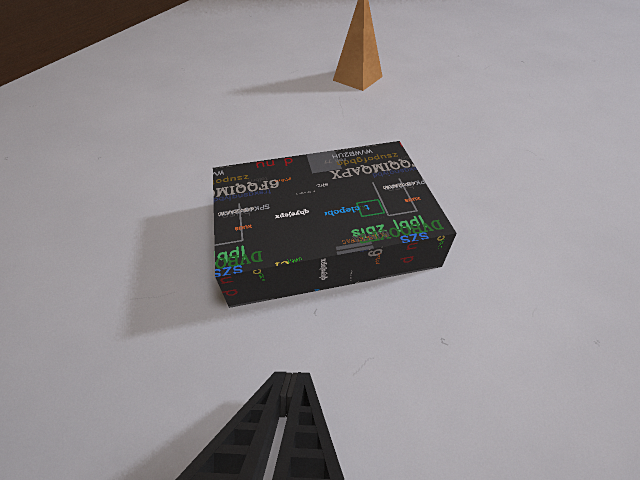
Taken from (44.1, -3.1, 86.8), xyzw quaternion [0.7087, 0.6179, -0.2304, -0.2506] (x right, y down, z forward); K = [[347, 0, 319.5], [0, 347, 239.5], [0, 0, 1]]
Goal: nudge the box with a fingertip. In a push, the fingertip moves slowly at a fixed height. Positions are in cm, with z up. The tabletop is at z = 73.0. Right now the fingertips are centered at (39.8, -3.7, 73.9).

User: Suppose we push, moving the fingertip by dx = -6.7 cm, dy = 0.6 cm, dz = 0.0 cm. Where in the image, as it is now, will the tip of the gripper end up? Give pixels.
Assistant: (293, 238)

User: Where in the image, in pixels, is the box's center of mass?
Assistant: (323, 215)

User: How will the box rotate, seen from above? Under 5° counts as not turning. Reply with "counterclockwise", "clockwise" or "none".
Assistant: clockwise

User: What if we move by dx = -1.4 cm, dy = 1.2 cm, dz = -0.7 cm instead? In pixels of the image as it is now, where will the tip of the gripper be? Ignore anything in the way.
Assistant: (319, 348)
